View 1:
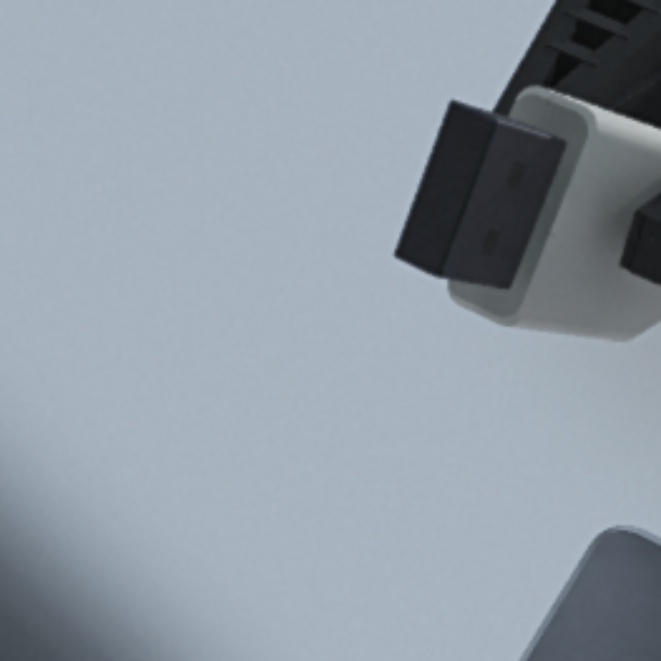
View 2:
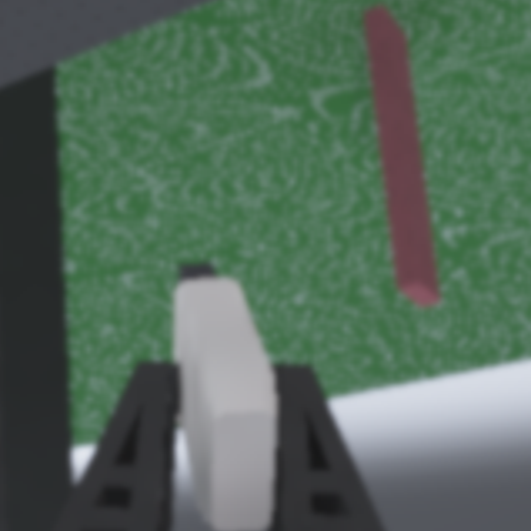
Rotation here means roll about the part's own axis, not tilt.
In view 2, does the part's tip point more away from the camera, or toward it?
Away
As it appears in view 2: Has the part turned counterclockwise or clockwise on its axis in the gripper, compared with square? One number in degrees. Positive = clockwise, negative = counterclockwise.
0
